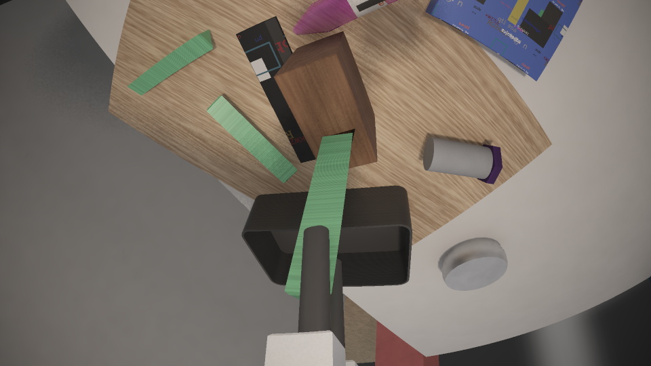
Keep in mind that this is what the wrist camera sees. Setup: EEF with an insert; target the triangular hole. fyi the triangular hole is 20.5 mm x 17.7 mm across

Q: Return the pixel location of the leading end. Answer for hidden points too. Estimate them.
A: (339, 140)
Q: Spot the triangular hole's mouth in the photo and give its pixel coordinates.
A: (343, 140)
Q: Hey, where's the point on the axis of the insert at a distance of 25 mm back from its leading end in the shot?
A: (335, 167)
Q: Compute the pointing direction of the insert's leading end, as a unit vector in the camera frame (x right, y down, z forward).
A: [0.15, -0.71, 0.69]
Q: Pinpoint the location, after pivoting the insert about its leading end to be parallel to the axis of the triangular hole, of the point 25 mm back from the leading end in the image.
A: (336, 164)
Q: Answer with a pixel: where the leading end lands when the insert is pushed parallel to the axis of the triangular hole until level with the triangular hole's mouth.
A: (339, 140)
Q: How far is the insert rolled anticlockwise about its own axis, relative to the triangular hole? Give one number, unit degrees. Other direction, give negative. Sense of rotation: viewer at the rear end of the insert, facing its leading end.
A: -7
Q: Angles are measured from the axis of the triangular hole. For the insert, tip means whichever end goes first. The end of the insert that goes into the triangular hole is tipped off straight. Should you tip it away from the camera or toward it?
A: away
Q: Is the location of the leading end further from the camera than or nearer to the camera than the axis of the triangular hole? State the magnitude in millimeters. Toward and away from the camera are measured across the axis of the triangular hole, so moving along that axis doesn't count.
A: 0.2 mm further
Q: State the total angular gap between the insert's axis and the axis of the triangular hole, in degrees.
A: 5
